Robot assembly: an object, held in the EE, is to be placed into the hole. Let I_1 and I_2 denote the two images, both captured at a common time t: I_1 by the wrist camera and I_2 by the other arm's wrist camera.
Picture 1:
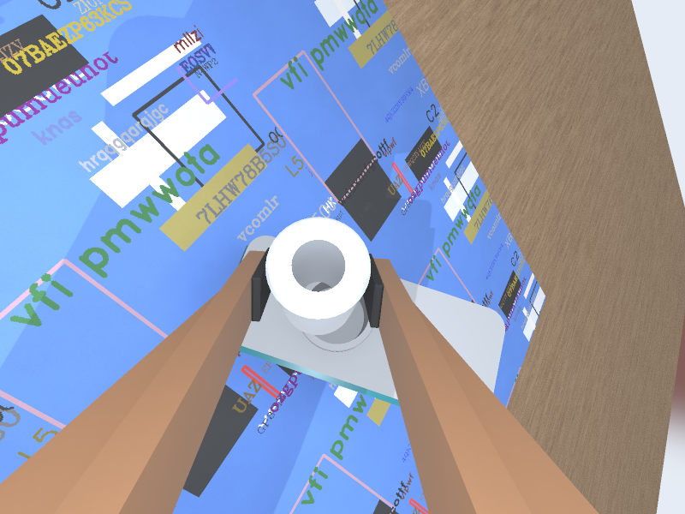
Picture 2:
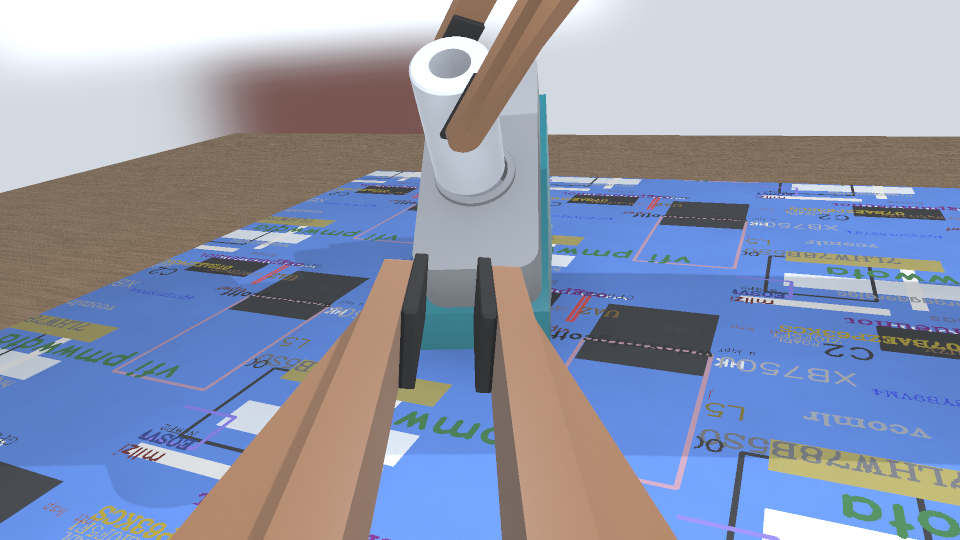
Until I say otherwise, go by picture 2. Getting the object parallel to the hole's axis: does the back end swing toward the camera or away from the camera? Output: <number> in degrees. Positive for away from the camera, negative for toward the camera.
0
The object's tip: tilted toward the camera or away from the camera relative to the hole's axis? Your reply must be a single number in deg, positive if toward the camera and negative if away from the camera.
0
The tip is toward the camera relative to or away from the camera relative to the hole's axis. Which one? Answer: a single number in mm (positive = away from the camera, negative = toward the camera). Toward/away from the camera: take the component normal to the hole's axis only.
-8.3
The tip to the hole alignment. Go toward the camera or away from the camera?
Away
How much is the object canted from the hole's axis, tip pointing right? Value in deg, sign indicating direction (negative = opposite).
0
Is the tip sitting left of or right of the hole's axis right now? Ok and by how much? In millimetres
Left, 1.5 mm
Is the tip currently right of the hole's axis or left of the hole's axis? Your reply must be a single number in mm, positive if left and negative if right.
1.5
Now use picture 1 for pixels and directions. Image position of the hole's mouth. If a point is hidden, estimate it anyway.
(337, 310)
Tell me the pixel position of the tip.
(318, 299)
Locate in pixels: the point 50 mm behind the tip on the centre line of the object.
(318, 266)
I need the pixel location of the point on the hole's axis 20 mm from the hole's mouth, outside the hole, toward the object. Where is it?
(340, 302)
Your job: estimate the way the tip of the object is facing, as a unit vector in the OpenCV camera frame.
[-0.04, 0.28, 0.96]
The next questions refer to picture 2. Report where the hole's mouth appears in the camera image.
(474, 170)
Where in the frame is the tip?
(469, 166)
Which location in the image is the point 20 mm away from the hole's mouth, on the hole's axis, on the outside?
(467, 136)
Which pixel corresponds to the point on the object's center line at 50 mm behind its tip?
(450, 67)
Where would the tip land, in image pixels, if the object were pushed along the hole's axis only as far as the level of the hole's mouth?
(473, 186)
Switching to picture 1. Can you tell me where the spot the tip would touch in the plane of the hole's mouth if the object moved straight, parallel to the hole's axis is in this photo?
(318, 304)
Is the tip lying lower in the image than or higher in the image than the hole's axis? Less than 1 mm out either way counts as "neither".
Higher
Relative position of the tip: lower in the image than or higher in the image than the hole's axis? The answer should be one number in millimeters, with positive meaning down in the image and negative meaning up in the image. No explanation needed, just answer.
-2.5
